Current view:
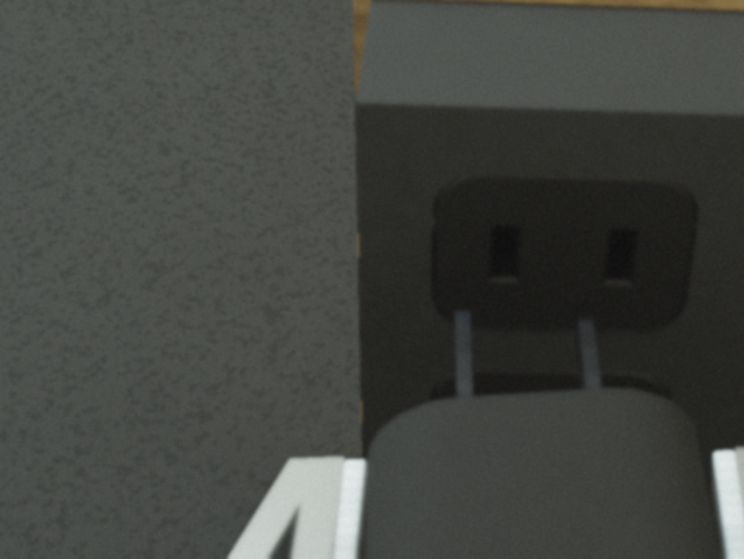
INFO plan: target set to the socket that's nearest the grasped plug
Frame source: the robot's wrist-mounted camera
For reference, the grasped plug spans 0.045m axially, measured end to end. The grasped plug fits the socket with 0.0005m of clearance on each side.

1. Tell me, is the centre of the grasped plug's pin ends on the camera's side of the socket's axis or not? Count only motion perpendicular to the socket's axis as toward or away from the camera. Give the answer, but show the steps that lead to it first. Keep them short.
Tip at x=523, y=326, socket at x=562, y=256
Gap along the axis ≈ 7.6 mm
Pushed straight in, it lands at x=523, y=276
Its miss has a component of 19.5 px away from the camera
Scale that way ≈ 6.84 px/mm
Offset = 19.5 / 6.84 = 2.9 mm
Final answer: no
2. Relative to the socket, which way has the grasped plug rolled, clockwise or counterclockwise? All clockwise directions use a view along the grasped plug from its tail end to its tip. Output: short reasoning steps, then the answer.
Across its tip, its midline runs from x=456, y=330 to x=590, y=322
Matched to the socket, that would run from x=456, y=327 to x=589, y=324
So it's rolled about 3° counterclockwise
Final answer: counterclockwise
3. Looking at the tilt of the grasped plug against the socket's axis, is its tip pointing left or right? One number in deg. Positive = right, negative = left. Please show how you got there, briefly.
Tip at x=523, y=326
20 mm back along its center line: x=535, y=482
If it were straight, that would be at x=523, y=477
The difference has a component of 11.1 px right
At about 10.53 px/mm, that's 11.1 / 10.53 = 1.1 mm
Its tail end leans asin(1.1 / 20) = 3° that way, so its tip points left
Final answer: -3
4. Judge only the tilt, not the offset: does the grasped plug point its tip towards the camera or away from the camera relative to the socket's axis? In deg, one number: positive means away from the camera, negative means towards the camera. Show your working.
Tip at x=523, y=326
20 mm back along its center line: x=535, y=482
If it were straight, that would be at x=523, y=477
The difference has a component of 5.7 px away from the camera
At about 7.11 px/mm, that's 5.7 / 7.11 = 0.8 mm
Its tail end leans asin(0.8 / 20) = 2° that way, so its tip points towards the camera
Final answer: -2
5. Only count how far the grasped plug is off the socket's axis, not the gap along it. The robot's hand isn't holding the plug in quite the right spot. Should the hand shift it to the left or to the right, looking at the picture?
It should shift it to the right.
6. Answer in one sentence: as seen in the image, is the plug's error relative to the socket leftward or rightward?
Its error is leftward.
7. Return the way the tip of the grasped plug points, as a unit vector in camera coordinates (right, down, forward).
[-0.09, -0.56, 0.82]
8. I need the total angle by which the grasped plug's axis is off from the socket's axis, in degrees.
4°
